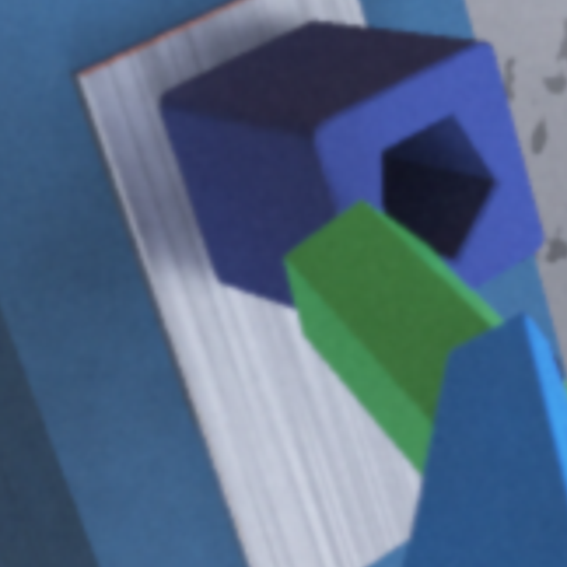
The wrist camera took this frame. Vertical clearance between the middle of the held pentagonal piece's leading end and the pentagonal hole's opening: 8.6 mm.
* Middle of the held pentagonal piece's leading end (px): (352, 272)
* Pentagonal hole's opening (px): (436, 190)
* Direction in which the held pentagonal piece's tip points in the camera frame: [-0.41, -0.40, 0.82]
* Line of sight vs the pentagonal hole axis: 38°
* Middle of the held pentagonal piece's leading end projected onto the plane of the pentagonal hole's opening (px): (300, 256)
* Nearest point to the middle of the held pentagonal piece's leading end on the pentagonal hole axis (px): (491, 202)
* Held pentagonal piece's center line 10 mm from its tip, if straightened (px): (418, 292)
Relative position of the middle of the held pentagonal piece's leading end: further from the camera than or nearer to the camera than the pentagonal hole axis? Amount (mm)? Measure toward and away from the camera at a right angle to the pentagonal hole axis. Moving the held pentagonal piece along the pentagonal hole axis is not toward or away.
13.7 mm nearer
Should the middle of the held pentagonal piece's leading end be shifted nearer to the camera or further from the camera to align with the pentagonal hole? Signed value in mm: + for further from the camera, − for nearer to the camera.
13.7
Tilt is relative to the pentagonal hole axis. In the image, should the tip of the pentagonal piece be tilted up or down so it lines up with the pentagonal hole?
down
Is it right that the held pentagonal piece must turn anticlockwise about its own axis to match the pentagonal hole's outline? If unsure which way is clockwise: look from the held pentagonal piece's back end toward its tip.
No
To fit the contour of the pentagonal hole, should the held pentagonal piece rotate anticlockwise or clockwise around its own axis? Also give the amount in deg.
18° clockwise
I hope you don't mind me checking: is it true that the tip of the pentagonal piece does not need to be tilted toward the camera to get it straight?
No
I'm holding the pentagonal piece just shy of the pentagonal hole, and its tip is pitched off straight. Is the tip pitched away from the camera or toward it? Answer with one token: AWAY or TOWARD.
AWAY
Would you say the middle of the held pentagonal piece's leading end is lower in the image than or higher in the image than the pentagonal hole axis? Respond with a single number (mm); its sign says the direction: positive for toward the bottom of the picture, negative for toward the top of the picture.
9.5
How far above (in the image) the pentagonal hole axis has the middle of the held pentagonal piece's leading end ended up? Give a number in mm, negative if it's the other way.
-9.5
